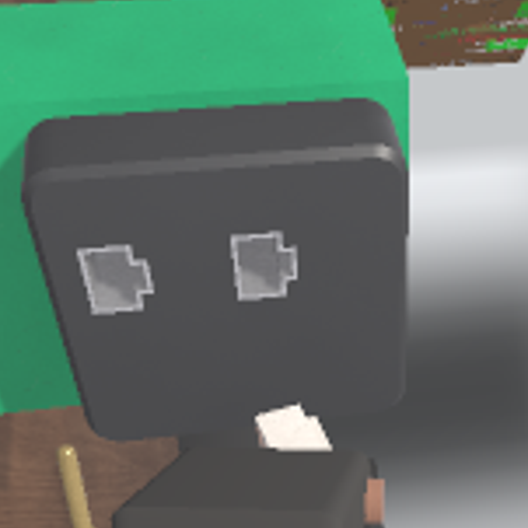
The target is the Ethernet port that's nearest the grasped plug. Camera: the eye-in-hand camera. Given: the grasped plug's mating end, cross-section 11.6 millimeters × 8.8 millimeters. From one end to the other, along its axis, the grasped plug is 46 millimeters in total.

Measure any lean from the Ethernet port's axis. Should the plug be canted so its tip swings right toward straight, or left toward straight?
Right

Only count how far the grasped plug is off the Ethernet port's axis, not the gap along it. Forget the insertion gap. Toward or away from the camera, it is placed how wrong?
Too much toward the camera

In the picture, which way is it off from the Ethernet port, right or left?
left

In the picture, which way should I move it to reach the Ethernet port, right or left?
right

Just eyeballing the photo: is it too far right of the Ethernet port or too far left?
It's too far left.
